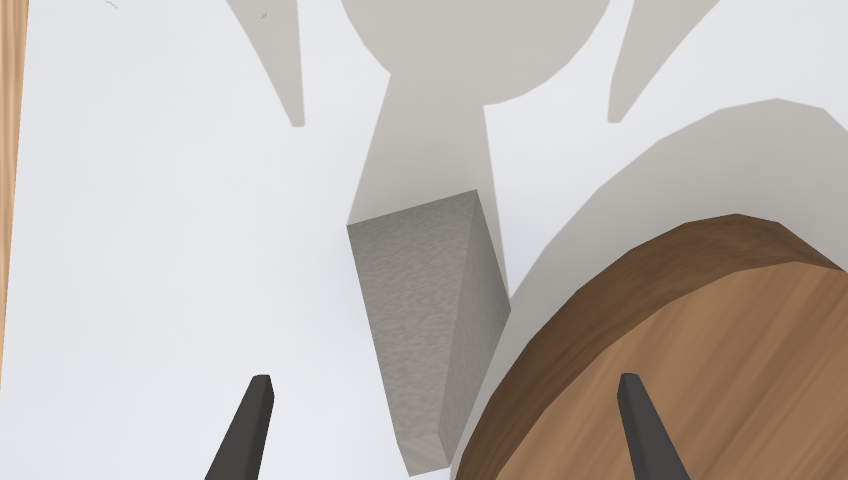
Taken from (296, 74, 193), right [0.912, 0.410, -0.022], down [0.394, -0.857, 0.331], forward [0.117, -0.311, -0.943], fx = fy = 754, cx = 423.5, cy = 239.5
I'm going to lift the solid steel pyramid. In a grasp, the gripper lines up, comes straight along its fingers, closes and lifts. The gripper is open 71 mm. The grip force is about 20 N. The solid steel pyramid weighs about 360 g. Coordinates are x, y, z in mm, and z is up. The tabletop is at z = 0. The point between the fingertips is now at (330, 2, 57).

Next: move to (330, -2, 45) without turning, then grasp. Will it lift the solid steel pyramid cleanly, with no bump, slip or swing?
Yes.

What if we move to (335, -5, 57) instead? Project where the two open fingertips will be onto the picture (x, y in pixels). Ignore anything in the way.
(283, 421) and (624, 420)

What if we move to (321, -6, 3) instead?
(273, 296) and (533, 295)
